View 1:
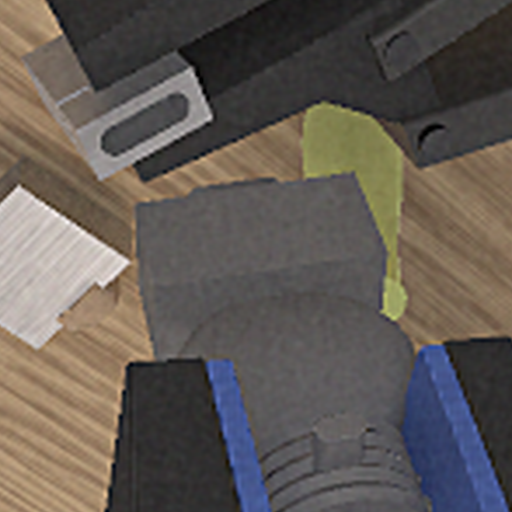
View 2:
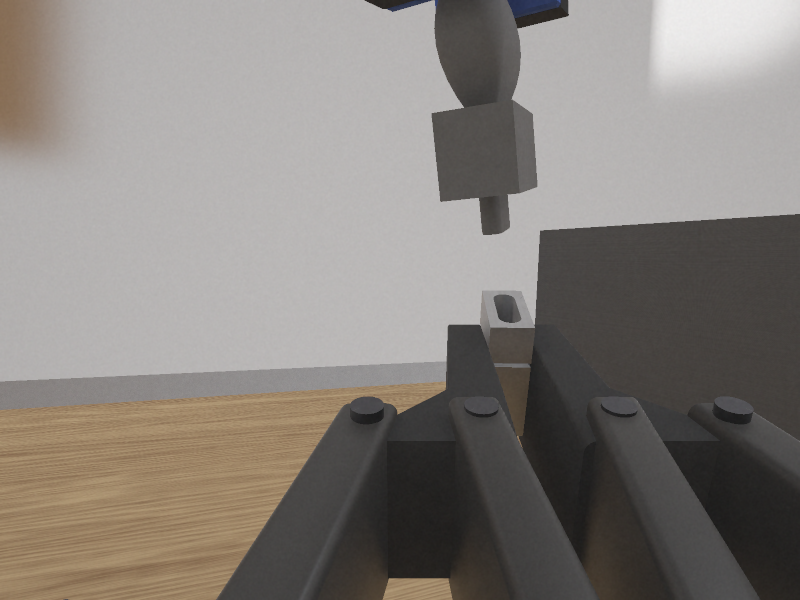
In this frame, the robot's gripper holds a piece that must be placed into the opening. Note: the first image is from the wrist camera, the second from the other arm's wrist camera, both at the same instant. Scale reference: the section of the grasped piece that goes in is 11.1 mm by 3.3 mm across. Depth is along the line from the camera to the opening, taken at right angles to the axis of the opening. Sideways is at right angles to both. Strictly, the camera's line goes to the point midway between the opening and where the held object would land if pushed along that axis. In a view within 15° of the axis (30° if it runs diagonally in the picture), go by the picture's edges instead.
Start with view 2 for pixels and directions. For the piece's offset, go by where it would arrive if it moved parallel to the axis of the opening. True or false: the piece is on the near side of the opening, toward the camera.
True
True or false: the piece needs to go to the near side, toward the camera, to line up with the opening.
False
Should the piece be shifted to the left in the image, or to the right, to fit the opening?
It should be shifted to the right.
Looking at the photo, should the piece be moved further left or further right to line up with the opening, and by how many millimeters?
Further right, 3 mm
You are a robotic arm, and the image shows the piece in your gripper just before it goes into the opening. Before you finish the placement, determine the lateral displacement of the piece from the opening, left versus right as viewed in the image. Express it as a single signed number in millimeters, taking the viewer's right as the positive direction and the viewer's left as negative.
-3 mm
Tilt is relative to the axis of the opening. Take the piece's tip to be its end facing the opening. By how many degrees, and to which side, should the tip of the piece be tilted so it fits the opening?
9.1° to the left
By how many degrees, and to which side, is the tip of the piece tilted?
9.1° to the right
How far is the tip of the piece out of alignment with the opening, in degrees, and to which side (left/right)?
9.1 degrees, right
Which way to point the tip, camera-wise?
Away from the camera.
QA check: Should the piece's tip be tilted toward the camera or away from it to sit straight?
The tip should be tilted 12.7° away from the camera.
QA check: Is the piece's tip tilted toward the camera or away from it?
The tip is tilted 12.7° toward the camera.
